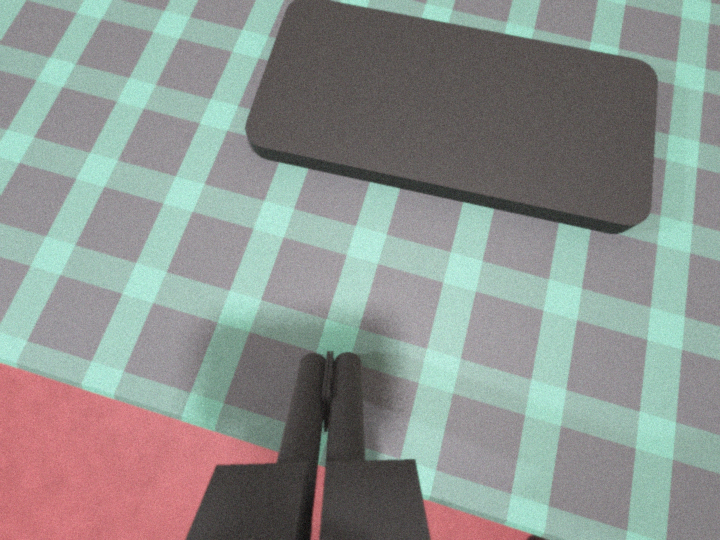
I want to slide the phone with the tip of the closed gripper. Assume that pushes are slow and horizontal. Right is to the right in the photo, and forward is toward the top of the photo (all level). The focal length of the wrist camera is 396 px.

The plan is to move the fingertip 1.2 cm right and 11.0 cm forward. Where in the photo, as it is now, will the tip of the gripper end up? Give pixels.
(363, 103)

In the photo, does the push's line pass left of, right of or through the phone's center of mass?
Left of it

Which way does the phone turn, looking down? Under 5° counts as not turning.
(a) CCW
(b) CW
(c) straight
b

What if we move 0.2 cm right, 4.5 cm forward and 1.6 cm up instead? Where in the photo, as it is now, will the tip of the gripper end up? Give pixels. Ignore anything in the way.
(336, 232)
